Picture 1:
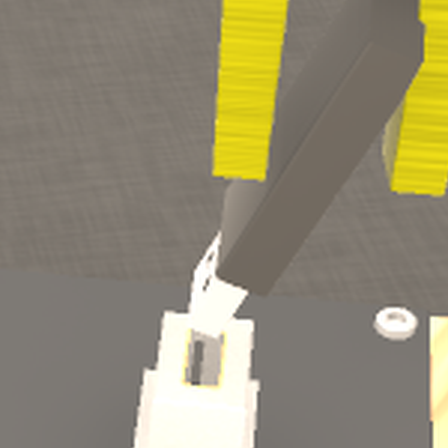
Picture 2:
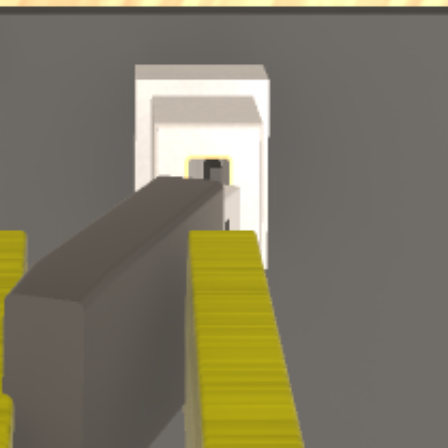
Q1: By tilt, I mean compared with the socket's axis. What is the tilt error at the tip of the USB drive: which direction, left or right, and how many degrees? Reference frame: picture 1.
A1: Left, 20°
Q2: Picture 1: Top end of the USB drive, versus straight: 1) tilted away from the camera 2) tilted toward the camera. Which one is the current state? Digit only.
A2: 2
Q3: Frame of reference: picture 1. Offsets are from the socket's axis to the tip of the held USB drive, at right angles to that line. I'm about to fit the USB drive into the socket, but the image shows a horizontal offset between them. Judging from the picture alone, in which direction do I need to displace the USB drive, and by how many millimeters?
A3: Right, 1 mm.
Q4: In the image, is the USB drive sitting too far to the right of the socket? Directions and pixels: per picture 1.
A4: No
